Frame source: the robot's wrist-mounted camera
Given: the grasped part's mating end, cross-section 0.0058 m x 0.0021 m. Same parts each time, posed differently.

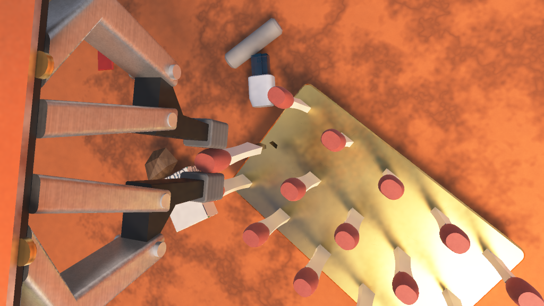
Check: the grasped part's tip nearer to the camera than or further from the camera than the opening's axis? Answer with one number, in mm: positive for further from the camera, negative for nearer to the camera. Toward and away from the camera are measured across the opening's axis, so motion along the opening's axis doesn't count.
0.1

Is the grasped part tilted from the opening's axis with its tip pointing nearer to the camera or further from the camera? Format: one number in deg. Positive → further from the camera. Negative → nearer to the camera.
1

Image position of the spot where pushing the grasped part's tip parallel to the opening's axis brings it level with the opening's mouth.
(273, 144)

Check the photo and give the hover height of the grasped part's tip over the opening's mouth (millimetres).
20.8

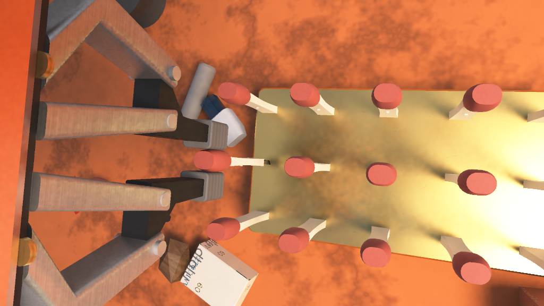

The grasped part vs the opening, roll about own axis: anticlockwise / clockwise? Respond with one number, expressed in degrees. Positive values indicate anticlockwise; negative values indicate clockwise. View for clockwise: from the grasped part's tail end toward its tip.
0

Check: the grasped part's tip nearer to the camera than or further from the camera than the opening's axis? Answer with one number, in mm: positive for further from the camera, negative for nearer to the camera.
0.0

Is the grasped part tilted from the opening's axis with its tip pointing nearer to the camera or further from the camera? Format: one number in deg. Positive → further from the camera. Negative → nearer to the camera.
0

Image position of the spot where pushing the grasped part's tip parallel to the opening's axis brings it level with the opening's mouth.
(265, 162)

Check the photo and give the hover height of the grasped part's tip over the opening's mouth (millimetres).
0.2

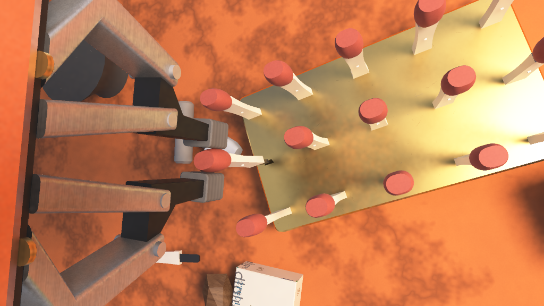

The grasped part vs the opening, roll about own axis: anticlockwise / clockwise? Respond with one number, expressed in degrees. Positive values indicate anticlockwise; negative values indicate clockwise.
0

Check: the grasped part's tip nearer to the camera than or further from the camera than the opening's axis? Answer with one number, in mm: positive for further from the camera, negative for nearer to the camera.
0.1

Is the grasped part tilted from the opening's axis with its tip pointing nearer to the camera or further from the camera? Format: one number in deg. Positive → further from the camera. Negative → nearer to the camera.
0

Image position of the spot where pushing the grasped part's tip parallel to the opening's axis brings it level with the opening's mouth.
(268, 162)

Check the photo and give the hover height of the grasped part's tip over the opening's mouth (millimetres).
5.2

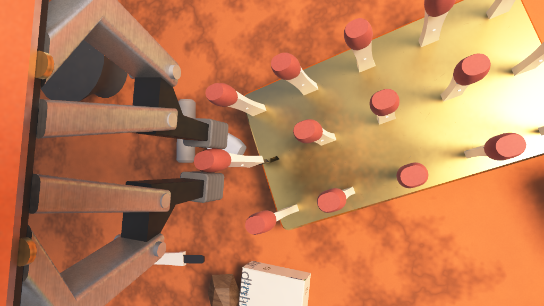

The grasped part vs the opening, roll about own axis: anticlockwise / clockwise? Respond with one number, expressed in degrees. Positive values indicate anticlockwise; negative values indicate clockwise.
0

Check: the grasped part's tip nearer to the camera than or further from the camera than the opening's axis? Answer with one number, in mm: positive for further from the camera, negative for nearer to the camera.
4.9

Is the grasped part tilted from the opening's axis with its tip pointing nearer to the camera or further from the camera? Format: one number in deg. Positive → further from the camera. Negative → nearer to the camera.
0

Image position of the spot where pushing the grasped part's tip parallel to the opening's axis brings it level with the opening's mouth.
(266, 162)

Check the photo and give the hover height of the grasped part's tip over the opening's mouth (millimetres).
2.4

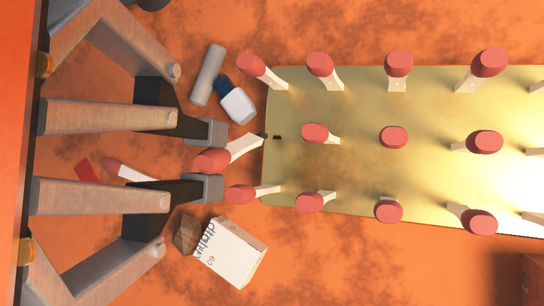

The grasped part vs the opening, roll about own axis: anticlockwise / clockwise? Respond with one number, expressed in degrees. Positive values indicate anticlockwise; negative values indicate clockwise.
-21

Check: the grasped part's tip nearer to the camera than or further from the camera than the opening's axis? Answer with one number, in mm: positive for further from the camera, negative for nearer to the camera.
4.5

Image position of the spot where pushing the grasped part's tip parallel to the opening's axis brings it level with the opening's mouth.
(270, 135)

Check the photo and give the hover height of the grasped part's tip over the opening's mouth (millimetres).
10.8
